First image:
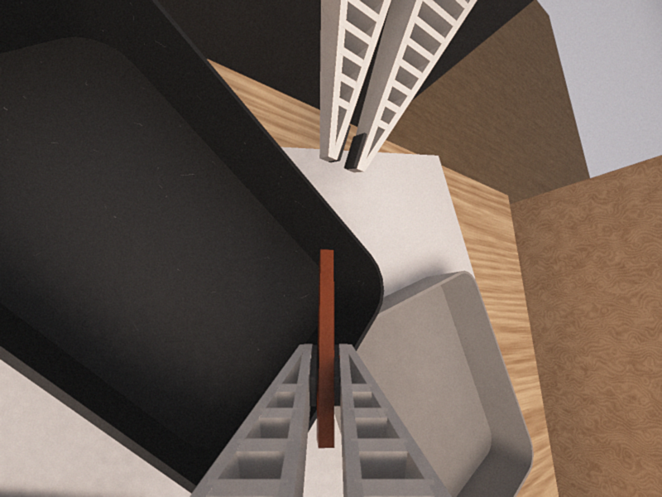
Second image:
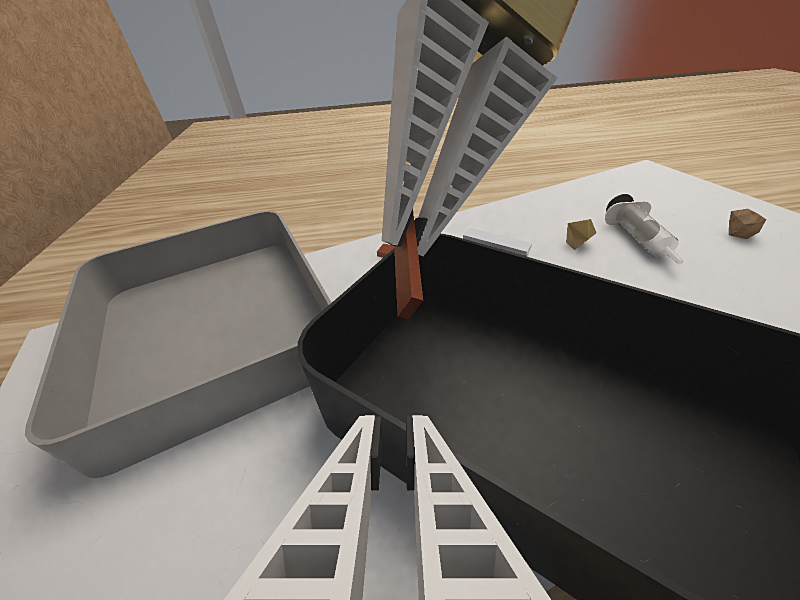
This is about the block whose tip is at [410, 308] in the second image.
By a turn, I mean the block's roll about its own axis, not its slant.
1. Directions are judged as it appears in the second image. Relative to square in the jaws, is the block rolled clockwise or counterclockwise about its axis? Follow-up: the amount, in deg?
counterclockwise, 5°
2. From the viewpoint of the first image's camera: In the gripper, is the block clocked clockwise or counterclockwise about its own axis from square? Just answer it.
clockwise
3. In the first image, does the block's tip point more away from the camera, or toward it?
away
